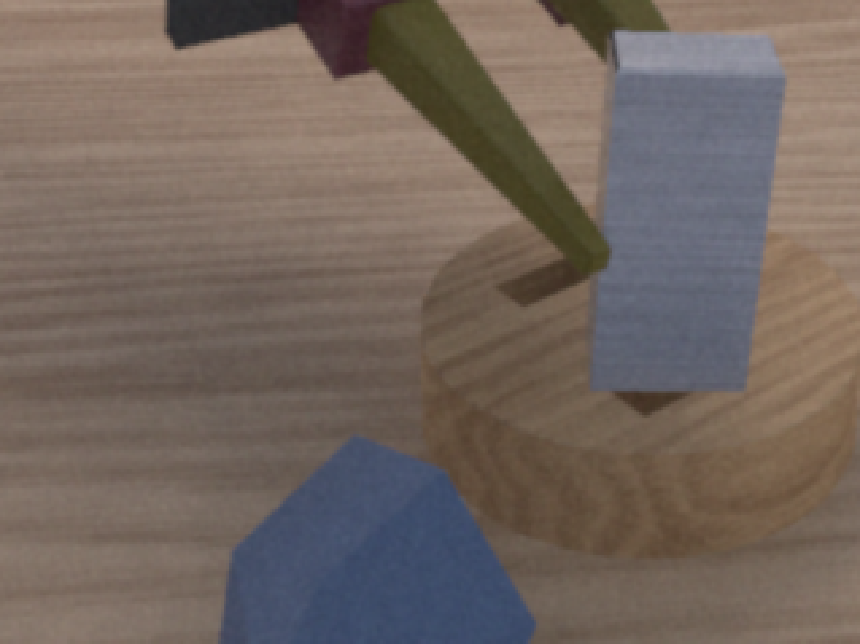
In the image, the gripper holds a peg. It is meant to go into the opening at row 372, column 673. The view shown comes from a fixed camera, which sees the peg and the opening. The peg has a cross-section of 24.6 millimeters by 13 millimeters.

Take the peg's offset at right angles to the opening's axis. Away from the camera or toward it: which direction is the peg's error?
Toward the camera.
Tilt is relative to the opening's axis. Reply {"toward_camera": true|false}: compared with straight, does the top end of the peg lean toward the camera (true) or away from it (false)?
{"toward_camera": true}
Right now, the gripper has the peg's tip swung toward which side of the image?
Left
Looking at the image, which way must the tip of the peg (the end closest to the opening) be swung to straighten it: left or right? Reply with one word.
right
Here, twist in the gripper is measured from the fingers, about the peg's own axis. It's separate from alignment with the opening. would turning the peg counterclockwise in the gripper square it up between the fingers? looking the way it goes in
yes
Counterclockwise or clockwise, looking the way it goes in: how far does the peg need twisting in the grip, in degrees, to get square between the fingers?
counterclockwise, 29.5 degrees
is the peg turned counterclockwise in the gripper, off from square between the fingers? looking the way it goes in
no
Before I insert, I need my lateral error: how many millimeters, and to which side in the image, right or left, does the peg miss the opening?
1.6 mm, left
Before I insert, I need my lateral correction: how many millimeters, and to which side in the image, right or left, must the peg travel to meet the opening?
1.6 mm, right
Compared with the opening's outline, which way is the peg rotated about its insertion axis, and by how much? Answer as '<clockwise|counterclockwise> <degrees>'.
clockwise 35.5
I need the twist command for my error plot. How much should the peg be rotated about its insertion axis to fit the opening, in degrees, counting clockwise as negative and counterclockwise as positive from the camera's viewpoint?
35.5°
